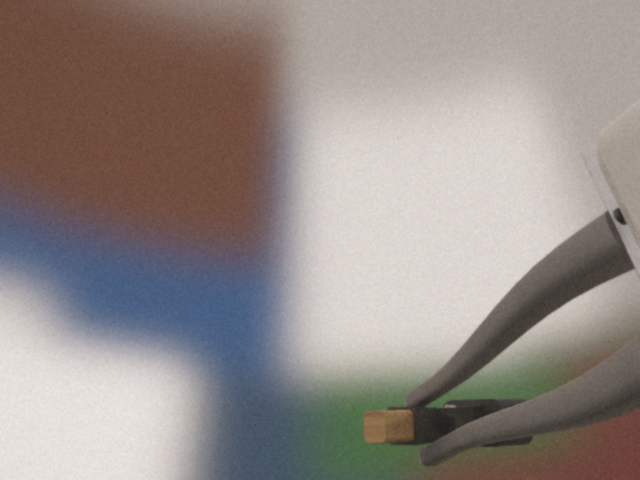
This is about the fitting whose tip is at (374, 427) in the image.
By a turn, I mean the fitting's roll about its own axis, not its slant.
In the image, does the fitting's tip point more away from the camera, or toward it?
Toward
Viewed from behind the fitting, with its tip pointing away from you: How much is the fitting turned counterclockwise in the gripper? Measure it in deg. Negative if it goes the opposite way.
+20
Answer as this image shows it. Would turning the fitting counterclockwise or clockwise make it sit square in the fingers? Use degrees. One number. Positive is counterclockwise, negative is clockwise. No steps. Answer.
+20
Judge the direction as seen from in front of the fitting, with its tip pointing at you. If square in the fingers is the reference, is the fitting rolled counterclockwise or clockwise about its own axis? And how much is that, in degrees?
Clockwise, 20°
